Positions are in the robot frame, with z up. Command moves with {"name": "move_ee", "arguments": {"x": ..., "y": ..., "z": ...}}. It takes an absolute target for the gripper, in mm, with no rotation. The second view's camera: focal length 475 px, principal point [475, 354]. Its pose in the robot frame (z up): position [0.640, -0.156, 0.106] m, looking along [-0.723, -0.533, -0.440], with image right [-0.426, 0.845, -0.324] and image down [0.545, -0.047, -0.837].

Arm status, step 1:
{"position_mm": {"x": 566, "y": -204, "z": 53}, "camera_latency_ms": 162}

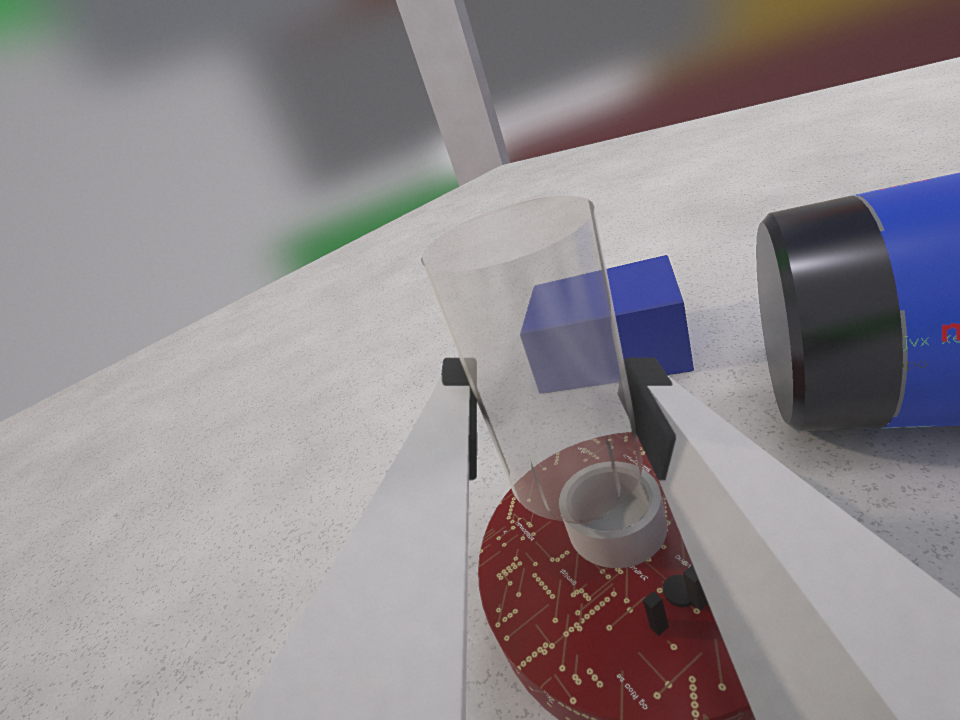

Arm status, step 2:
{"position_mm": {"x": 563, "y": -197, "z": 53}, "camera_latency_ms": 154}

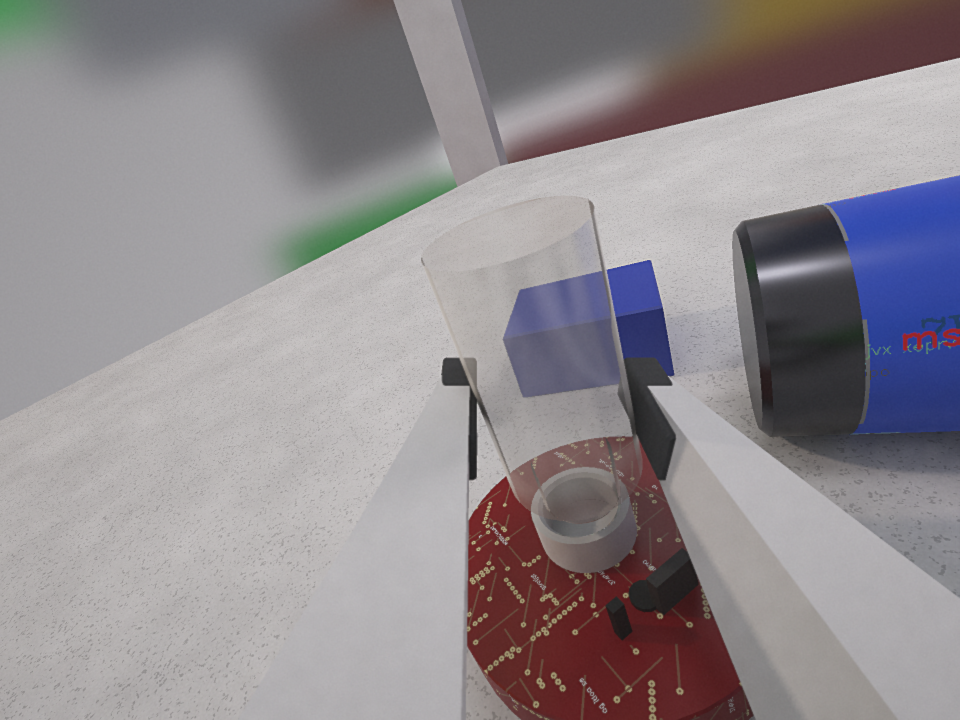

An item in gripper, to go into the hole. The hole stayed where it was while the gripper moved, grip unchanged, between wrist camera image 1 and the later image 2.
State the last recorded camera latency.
154 ms

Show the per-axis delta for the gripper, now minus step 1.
{"x": -3, "y": 7, "z": 0}
